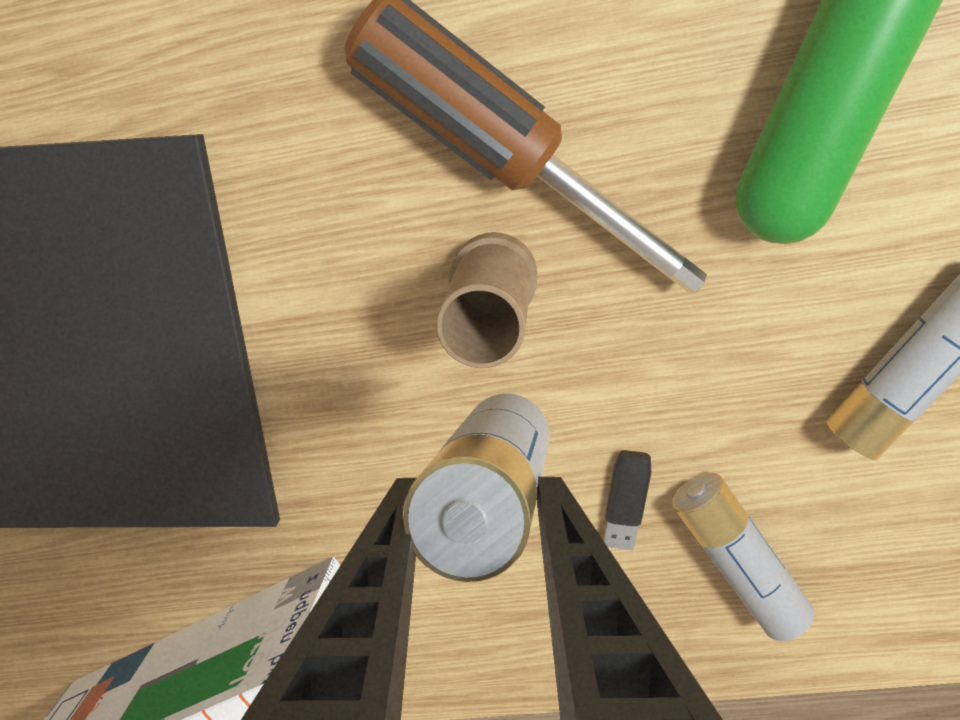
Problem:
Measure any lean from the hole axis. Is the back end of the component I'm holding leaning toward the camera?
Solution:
Yes.
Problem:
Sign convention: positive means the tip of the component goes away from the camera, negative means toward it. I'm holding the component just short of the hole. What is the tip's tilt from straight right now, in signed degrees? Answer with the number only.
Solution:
16
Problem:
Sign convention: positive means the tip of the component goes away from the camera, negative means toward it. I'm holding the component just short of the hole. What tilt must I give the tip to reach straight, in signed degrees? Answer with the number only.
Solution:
-16
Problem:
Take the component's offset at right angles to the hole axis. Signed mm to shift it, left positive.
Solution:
12.5 mm
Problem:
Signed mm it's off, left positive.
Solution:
-12.5 mm
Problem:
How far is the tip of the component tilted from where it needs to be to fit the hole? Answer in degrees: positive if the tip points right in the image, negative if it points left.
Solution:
+5°
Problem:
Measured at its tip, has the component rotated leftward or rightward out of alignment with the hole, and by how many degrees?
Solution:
Rightward, 5°
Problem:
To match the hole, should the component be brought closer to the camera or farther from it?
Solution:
Closer
